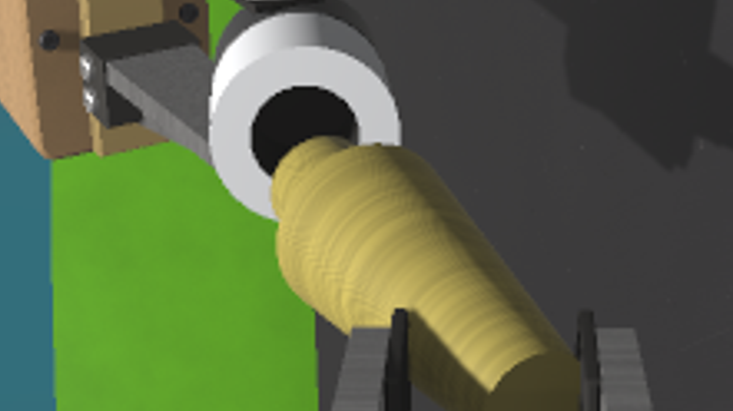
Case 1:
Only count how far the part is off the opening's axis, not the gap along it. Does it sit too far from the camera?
Yes.
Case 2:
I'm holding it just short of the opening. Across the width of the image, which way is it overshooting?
To the right.
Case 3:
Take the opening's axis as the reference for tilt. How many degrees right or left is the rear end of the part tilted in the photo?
18° right.
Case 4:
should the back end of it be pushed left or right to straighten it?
left
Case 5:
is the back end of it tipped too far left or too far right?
right
